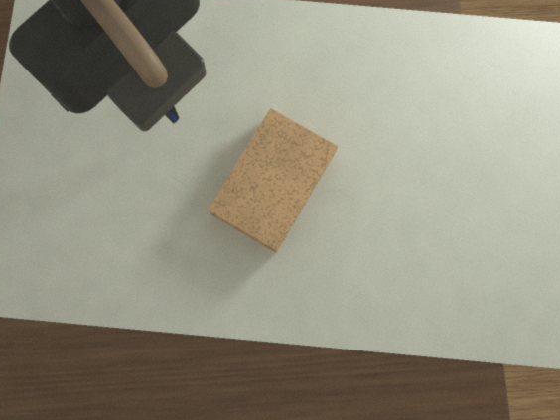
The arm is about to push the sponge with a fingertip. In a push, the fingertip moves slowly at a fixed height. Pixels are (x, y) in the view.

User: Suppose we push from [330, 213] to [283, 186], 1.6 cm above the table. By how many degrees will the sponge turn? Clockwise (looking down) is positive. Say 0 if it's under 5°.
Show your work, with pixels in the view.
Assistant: In the view, it goes mostly left.
The center of mass is at [273, 181].
The push's line passes through the center of mass.
Pushing left, through the center of mass, slides it with almost no turn.
Answer: 0
